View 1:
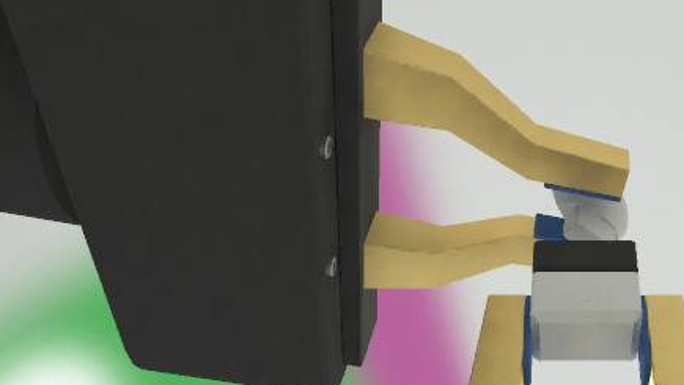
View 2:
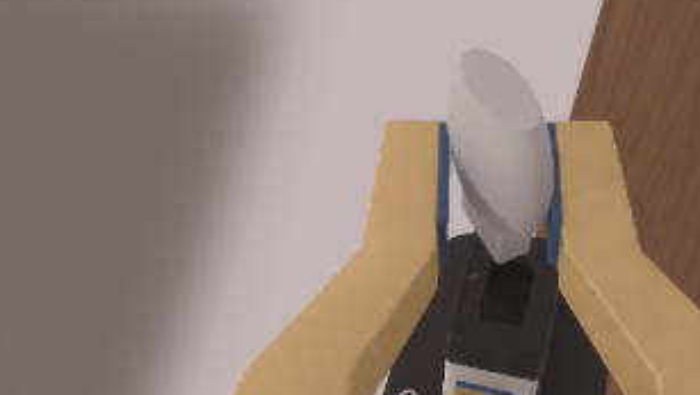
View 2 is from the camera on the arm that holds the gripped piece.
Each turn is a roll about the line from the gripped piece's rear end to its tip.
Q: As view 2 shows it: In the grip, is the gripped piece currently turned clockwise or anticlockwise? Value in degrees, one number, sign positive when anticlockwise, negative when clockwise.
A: 27

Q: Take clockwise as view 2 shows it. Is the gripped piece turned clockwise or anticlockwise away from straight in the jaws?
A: Anticlockwise

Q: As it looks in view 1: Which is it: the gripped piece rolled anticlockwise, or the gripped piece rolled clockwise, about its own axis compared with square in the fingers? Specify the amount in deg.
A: Clockwise, 27 degrees

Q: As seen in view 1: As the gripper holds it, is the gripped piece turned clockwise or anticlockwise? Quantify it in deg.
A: Clockwise, 27 degrees
